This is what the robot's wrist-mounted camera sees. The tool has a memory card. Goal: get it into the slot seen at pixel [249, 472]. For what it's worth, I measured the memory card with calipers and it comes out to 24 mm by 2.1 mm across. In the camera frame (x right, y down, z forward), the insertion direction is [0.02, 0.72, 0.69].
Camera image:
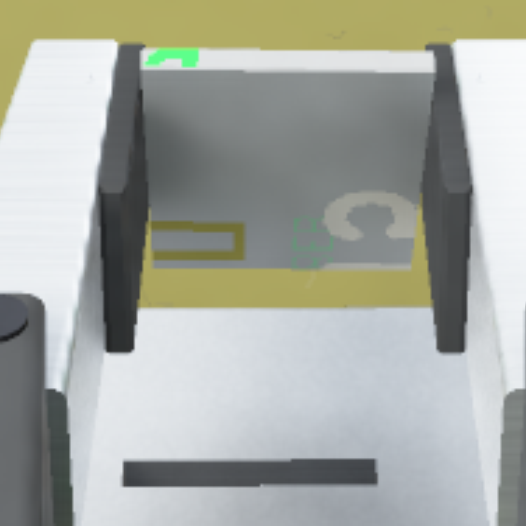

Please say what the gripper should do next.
Tilt the memory card's top 2.2° left and 2.2° to the far side, pivoting on its leading end. Move the memory card 4.2 mm left and 10.8 mm to the near side. Then push it straight in.
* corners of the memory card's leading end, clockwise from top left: (153, 248), (409, 251), (410, 271), (152, 269)
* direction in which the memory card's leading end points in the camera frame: [-0.02, 0.70, 0.71]
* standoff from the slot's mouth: 19.7 mm
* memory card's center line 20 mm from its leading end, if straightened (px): (276, 134)
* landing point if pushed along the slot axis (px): (286, 367)
